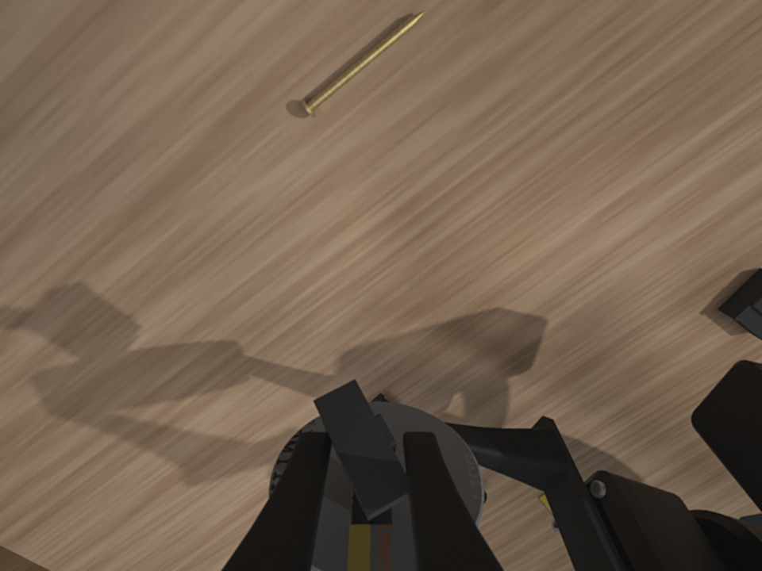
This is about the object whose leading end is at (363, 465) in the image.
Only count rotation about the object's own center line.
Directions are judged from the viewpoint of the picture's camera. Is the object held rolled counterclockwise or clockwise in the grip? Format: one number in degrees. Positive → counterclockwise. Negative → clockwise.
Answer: +28
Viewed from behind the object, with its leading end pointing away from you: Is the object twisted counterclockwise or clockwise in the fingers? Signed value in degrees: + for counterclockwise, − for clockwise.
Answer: +28
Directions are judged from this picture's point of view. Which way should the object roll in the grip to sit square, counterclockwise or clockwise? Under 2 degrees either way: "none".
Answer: Clockwise
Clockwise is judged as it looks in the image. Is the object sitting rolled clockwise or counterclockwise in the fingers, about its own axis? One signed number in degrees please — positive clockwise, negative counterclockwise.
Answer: -28
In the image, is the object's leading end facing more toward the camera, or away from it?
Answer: Away
